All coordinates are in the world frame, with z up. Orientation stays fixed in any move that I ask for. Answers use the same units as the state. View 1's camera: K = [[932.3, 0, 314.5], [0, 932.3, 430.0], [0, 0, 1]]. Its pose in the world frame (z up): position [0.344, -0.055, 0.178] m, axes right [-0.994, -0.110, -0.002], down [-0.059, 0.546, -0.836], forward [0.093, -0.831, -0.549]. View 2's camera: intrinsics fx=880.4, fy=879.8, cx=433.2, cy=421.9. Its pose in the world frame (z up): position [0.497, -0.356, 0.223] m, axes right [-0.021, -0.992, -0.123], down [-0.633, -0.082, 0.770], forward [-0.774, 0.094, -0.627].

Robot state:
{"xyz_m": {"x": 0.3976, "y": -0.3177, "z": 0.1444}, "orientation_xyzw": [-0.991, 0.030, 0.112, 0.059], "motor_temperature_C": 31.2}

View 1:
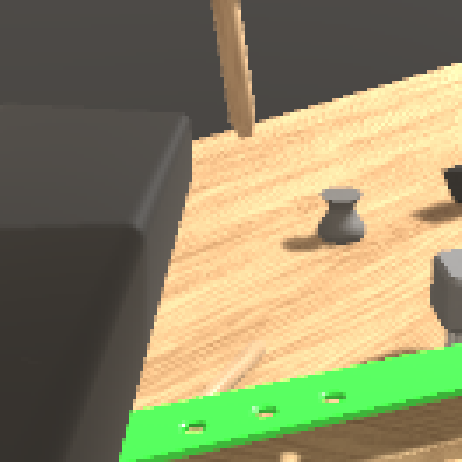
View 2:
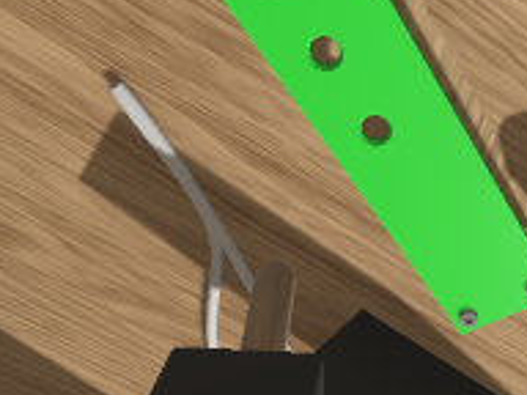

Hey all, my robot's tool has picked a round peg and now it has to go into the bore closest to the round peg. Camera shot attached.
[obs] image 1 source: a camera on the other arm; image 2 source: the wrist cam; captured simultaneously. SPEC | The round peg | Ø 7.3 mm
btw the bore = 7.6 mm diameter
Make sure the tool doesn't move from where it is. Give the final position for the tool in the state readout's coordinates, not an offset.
{"x": 0.3976, "y": -0.3177, "z": 0.1444}
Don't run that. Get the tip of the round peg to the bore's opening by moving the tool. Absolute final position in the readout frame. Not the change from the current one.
{"x": 0.3935, "y": -0.3087, "z": 0.0607}
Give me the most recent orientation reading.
[-0.991, 0.030, 0.112, 0.059]
